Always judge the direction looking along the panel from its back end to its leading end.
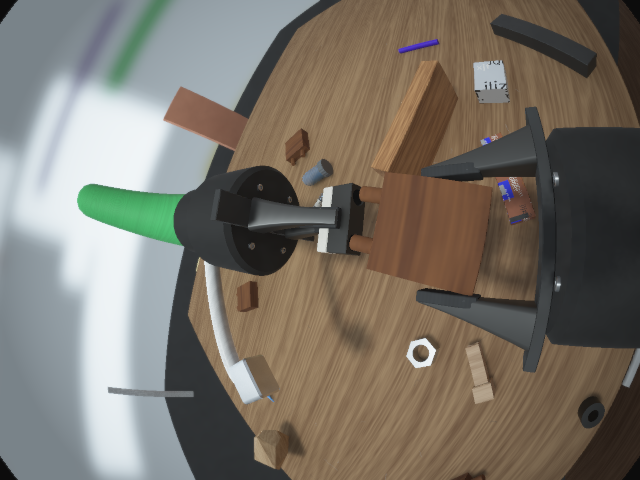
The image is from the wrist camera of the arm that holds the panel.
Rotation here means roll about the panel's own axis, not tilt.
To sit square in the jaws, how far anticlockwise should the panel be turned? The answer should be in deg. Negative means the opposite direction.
-1
